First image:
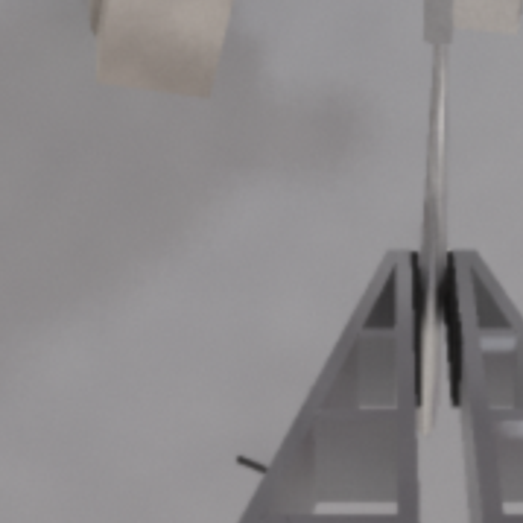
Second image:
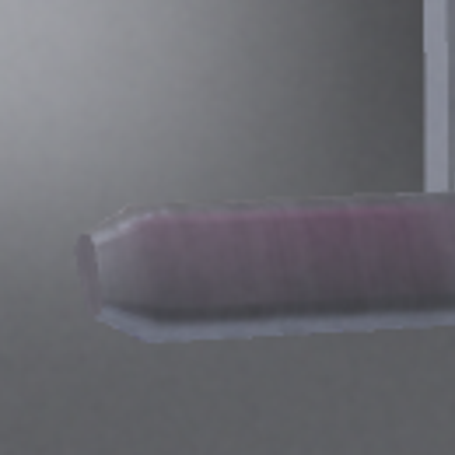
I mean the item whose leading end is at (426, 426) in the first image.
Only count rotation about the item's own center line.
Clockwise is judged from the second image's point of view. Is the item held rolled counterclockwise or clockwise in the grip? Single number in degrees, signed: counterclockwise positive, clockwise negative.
+11
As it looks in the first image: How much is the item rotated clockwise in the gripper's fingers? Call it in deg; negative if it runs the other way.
+11
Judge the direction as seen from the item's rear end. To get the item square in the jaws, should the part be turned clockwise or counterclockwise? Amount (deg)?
11° counterclockwise
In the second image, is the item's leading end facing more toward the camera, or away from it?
Toward
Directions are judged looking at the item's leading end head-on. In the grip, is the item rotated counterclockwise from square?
Yes
